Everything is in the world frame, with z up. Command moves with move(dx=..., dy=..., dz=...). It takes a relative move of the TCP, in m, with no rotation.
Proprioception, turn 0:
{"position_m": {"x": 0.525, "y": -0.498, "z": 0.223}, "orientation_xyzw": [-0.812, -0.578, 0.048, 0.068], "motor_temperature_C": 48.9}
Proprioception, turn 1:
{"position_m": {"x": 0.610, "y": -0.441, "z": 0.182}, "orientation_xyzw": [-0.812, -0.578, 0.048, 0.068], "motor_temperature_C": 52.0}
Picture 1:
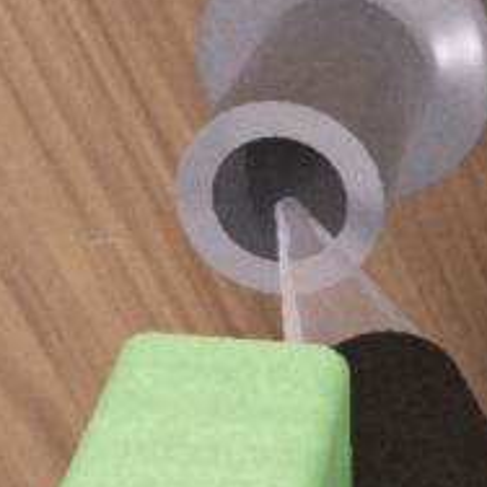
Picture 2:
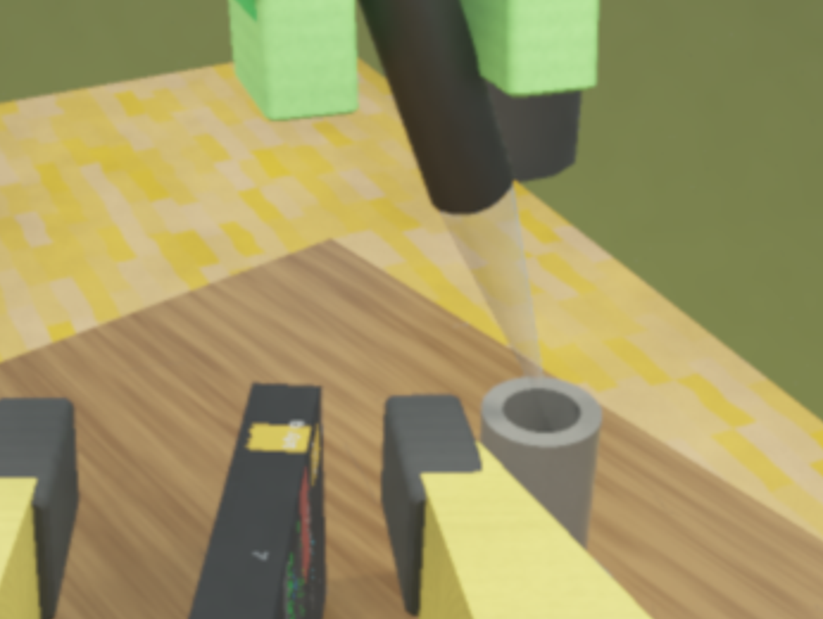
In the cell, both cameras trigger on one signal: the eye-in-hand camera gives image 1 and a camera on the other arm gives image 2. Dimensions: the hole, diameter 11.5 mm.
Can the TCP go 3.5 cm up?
move(dx=0.000, dy=0.000, dz=0.035)
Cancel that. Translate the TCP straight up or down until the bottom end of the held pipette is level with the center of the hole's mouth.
move(dx=0.000, dy=0.000, dz=-0.007)
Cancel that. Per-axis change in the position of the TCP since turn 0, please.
{"x": 0.085, "y": 0.057, "z": -0.041}
